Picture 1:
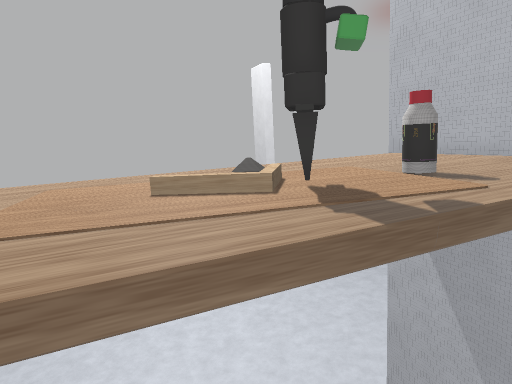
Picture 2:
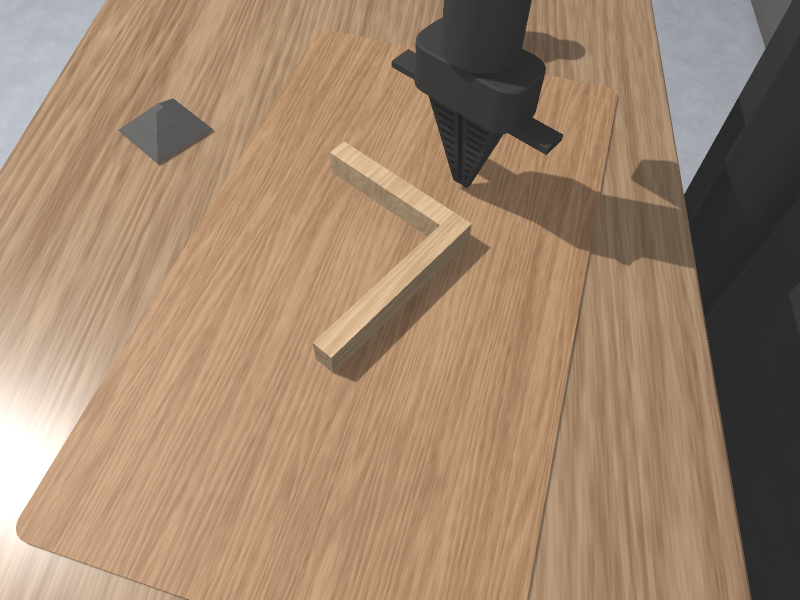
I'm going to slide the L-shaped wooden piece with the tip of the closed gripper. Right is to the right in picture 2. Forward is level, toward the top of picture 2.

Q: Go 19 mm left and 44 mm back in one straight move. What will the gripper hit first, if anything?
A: The L-shaped wooden piece
